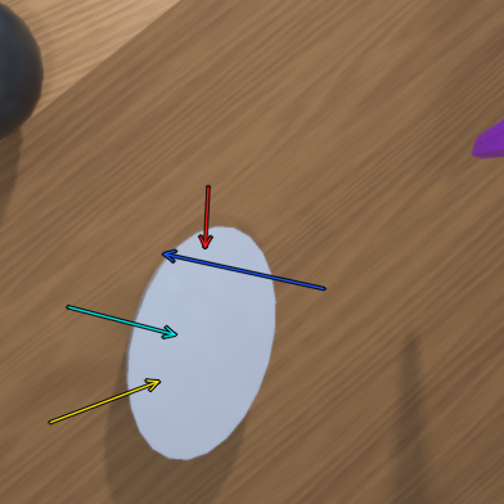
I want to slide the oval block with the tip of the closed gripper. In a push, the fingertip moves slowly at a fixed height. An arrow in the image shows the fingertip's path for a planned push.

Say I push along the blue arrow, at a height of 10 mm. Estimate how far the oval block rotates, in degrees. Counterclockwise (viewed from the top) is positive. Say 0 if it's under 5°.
42
